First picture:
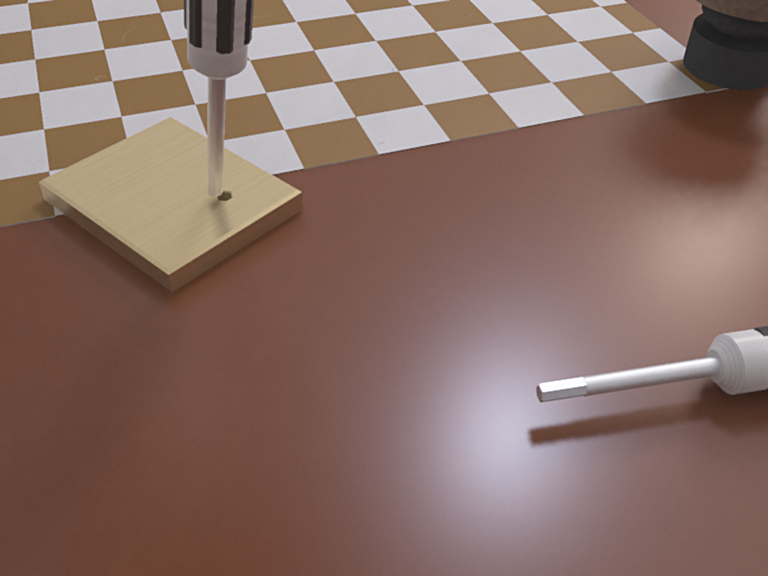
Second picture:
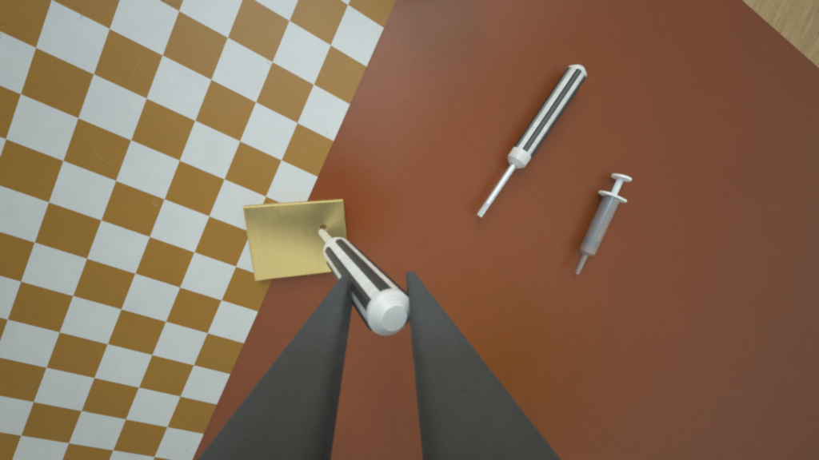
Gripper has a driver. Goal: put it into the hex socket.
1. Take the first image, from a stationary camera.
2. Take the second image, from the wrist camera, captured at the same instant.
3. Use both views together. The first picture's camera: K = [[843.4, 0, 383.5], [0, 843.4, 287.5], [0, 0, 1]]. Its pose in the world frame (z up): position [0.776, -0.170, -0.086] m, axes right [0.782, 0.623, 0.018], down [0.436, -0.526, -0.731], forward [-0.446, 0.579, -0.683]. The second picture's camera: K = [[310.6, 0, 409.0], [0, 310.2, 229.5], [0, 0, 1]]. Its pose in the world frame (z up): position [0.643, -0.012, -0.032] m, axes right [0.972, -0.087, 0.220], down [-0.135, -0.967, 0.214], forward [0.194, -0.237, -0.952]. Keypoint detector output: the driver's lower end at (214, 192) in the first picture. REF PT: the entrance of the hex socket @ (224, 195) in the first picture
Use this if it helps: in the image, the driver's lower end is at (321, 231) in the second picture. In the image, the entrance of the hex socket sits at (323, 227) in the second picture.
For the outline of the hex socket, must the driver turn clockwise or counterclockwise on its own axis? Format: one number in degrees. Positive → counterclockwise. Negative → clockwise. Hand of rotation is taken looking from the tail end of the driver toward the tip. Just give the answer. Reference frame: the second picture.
6
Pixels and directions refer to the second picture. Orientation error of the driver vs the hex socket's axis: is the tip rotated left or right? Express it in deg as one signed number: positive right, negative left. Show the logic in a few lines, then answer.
Tip at (321, 231)
50 mm back along its center line: (340, 253)
If it were straight, that would be at (316, 255)
The difference has a component of 24.0 px right
At about 2.24 px/mm, that's 24.0 / 2.24 = 10.7 mm
Its tail end leans asin(10.7 / 50) = 12° that way, so its tip points left
=> -12
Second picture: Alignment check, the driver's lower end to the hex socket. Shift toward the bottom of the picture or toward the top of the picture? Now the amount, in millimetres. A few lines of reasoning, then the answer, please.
Tip at (321, 231), hex socket at (323, 227)
Gap along the axis ≈ 1.8 mm
Pushed straight in, it lands at (321, 231)
Its miss has a component of 3.7 px toward the bottom of the picture
Scale that way ≈ 1.59 px/mm
Offset = 3.7 / 1.59 = 2.3 mm
=> Up, 2.3 mm
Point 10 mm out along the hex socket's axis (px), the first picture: (220, 165)
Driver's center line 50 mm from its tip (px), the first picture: (217, 36)
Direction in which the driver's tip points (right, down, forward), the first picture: [-0.17, 0.61, 0.77]
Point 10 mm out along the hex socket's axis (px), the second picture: (322, 231)
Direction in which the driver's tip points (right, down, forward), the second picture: [-0.42, -0.20, 0.88]
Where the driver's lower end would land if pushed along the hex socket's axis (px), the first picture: (215, 197)
